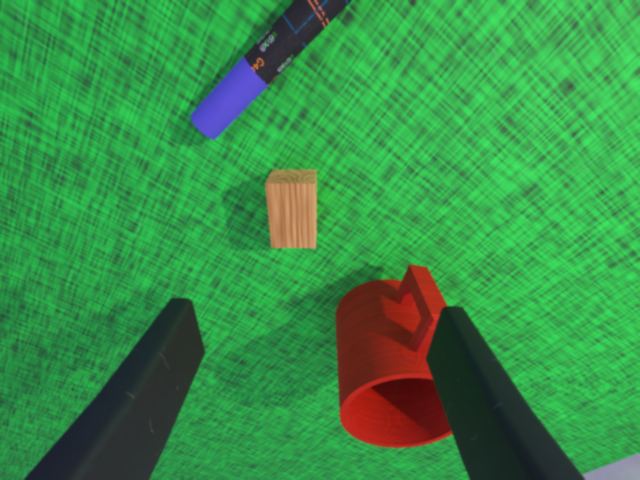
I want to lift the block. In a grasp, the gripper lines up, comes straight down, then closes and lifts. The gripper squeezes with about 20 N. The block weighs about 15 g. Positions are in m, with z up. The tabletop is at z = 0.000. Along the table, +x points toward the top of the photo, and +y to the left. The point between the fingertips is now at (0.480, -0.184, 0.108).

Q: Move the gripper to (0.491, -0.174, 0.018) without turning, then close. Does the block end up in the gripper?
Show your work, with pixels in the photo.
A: Open fingertips: (238, 189) and (365, 193)
Their height above the table: 0.018 m
Way in: clear.
The fingers overlap it by 0.007 m from their tips.
Width at the pads: 0.026 m
Once gripped, the pads press on it head-on.
Weight: about 15 g
Center of mass: (293, 208), 0.012 m horizontally from the middle of where it's gripped
The pads can hold that.
Answer: Yes

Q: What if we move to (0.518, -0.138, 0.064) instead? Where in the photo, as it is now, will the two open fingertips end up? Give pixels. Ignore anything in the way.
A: (99, 161) and (289, 167)

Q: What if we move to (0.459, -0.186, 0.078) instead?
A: (242, 309) and (406, 314)

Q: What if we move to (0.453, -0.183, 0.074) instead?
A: (237, 311) and (393, 316)

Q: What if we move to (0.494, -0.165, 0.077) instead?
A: (173, 236) and (362, 242)

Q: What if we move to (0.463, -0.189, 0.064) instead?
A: (253, 280) and (405, 285)

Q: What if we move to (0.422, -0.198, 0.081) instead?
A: (274, 371) and (419, 375)

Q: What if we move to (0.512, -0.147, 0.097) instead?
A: (62, 215) and (311, 223)

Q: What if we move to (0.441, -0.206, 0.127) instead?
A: (273, 462) and (497, 469)
